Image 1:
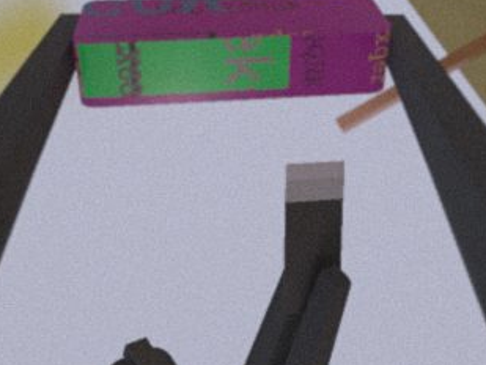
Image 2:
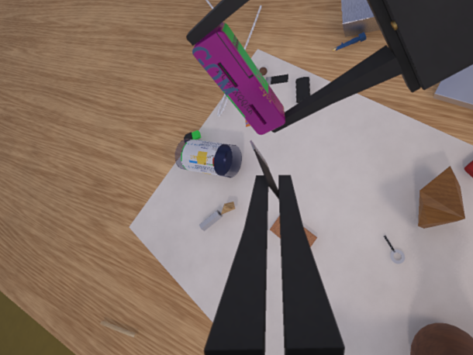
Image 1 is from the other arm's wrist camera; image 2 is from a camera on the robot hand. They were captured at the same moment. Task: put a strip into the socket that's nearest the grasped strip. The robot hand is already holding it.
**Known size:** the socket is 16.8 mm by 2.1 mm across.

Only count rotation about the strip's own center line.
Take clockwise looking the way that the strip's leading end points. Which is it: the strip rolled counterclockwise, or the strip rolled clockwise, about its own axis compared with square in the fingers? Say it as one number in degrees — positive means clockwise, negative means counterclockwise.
-29
